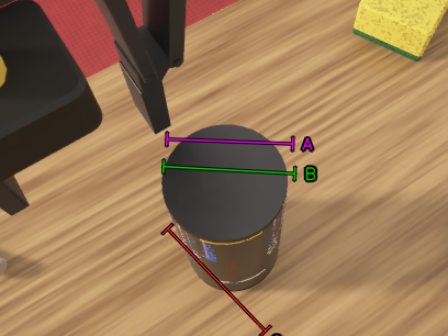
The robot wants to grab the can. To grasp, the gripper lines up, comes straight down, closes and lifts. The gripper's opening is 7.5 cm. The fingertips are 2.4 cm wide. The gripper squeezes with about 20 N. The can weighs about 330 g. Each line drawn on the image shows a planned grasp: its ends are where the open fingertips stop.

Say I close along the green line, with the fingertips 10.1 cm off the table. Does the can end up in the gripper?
Yes.
